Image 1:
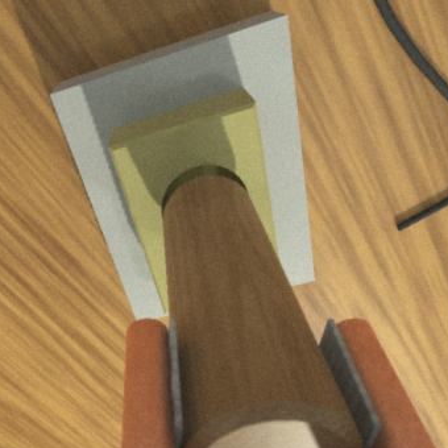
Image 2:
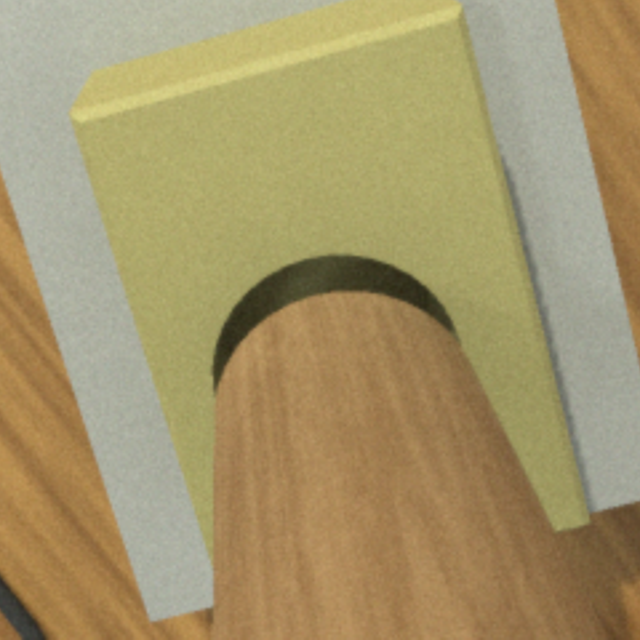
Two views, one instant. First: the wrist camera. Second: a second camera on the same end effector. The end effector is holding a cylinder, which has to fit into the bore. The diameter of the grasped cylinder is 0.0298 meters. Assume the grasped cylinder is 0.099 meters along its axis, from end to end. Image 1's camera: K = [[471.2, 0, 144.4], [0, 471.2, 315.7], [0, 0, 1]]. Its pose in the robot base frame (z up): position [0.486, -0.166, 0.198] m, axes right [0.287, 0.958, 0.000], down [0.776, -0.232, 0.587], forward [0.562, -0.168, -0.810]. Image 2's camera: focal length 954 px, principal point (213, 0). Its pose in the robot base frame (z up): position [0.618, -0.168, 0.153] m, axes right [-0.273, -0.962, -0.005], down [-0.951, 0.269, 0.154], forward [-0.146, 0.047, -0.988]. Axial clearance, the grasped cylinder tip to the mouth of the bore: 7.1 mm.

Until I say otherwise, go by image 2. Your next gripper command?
It's lined up and straight, so guide it straight in.
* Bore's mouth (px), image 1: (205, 208)
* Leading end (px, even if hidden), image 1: (207, 217)
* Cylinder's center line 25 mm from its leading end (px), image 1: (216, 254)
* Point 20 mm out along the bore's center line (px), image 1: (212, 234)
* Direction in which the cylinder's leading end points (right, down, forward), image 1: [0.00, -0.59, 0.81]
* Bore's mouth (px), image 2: (337, 373)
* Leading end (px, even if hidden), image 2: (345, 407)
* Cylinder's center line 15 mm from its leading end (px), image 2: (365, 494)
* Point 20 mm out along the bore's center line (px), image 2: (362, 481)
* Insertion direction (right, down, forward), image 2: [0.01, -0.15, 0.99]
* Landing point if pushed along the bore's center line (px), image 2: (337, 373)
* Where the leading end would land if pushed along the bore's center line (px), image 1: (205, 208)
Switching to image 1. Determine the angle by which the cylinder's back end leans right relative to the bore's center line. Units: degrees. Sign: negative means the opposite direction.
-0.1
